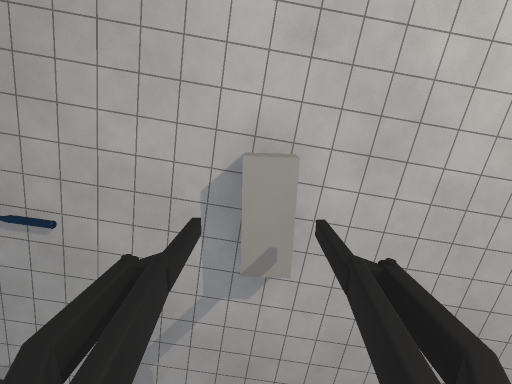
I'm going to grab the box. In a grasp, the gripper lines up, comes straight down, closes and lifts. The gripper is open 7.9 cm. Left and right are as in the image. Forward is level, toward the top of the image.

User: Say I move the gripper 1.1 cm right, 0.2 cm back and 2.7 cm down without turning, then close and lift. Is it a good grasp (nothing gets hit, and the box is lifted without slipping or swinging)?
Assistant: Yes

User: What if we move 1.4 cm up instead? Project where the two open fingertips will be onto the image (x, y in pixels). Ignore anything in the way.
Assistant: (196, 234) and (320, 236)

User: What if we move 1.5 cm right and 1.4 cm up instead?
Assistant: (219, 234) and (343, 236)

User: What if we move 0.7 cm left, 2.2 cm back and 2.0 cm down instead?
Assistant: (200, 241) and (299, 243)

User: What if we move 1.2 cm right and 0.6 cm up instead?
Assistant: (217, 229) and (335, 231)

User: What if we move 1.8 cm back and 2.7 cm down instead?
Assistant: (210, 233) and (306, 234)

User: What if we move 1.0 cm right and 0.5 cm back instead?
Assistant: (215, 232) and (329, 234)
